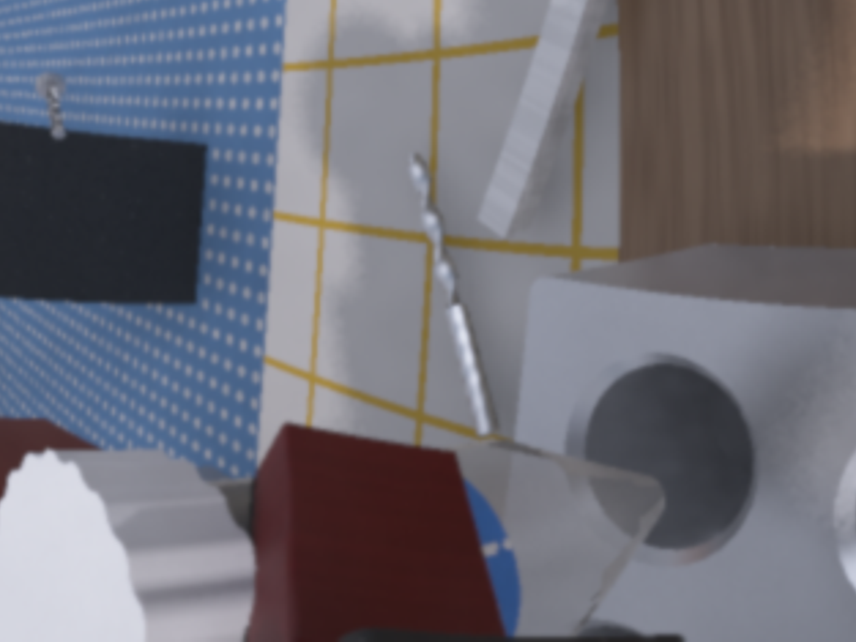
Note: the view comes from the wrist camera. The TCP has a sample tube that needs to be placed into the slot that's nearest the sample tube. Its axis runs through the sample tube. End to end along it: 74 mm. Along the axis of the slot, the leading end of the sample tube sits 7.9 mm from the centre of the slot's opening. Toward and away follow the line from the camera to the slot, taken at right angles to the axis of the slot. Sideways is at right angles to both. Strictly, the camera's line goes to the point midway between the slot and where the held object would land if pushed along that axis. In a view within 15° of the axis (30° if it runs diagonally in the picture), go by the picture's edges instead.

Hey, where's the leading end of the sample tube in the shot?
(642, 498)
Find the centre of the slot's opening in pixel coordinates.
(654, 462)
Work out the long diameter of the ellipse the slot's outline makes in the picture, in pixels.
190 px
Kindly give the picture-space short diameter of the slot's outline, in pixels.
167 px
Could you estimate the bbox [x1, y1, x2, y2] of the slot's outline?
[575, 366, 745, 554]
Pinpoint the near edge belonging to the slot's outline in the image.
(735, 423)
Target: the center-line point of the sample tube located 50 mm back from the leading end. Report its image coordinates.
(307, 600)
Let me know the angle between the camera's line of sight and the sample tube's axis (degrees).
39°
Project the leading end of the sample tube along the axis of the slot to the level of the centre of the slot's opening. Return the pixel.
(680, 481)
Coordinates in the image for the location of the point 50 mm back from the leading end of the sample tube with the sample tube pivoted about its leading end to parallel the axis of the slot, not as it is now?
(296, 609)
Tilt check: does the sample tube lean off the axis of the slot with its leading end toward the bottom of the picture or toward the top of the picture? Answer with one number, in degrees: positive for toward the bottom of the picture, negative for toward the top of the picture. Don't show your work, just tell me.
1
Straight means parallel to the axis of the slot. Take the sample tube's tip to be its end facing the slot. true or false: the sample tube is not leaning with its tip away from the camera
false
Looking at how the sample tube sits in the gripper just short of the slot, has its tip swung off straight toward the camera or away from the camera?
Its tip has swung 3° away from the camera.
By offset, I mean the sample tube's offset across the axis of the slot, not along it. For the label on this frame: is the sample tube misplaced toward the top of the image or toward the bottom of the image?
Bottom
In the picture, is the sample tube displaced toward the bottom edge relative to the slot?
Yes
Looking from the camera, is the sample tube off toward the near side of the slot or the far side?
Near side
